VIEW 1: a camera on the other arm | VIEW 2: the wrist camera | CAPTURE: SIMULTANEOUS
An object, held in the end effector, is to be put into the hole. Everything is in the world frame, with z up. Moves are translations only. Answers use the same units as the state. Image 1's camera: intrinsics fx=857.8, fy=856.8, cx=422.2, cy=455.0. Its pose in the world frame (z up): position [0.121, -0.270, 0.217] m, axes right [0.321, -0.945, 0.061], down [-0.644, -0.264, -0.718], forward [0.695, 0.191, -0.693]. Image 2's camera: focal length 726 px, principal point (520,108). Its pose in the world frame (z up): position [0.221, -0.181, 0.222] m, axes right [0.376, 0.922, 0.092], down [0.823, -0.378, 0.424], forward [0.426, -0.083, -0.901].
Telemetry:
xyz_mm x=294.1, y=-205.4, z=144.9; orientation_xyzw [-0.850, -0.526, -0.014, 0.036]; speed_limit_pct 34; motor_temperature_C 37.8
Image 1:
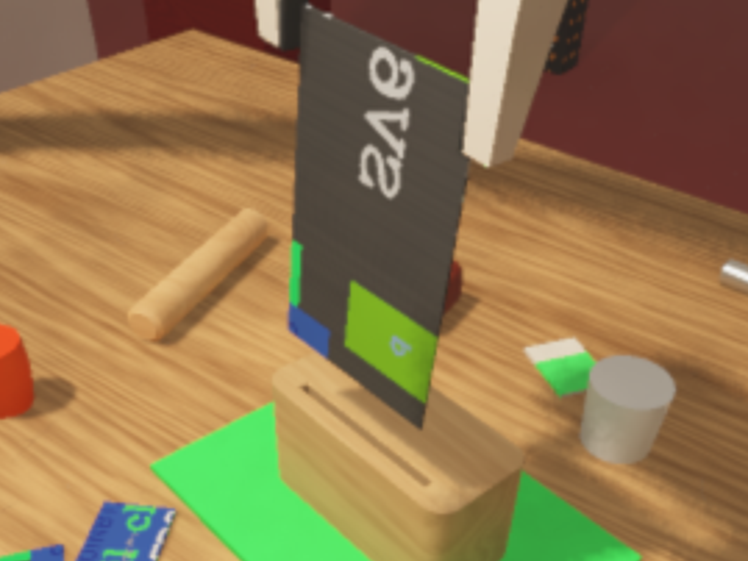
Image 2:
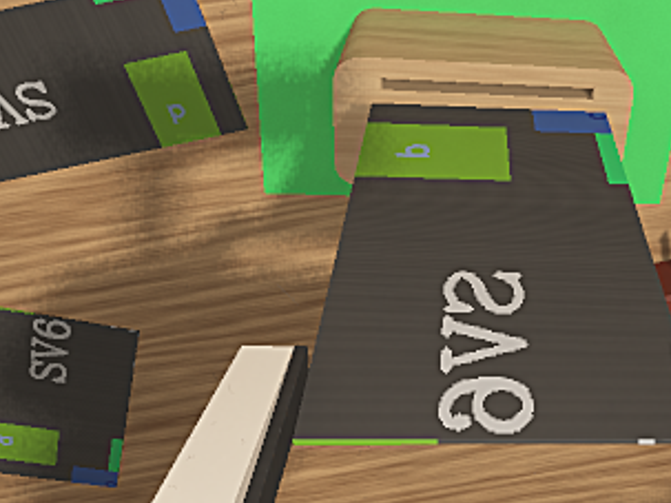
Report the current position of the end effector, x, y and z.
x=294.1, y=-205.4, z=144.9

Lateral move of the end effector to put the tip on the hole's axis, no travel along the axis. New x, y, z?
x=300.1, y=-206.8, z=144.9

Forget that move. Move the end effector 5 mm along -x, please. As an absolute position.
x=289.1, y=-205.4, z=144.9
